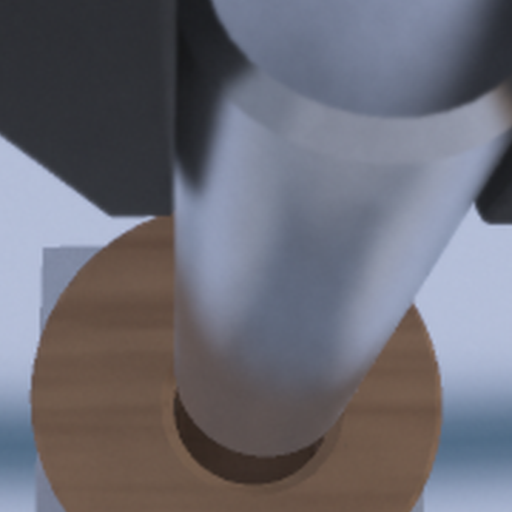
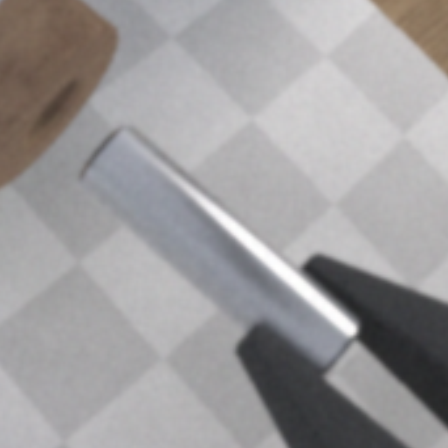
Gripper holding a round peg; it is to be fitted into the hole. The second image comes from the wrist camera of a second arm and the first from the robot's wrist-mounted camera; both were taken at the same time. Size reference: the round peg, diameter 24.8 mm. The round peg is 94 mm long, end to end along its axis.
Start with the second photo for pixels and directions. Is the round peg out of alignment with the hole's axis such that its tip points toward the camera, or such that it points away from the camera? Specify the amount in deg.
0 deg
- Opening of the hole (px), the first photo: (253, 404)
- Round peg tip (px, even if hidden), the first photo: (263, 372)
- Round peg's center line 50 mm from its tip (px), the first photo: (301, 239)
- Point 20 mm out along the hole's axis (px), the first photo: (263, 370)
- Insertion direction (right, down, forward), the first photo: [0.00, 0.17, 0.99]
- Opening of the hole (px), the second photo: (55, 113)
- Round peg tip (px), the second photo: (101, 152)
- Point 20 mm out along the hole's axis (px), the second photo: (103, 154)
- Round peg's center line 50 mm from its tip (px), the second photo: (226, 259)
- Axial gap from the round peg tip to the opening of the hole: 19.0 mm
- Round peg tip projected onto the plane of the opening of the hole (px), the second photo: (55, 112)
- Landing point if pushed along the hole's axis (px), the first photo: (253, 404)
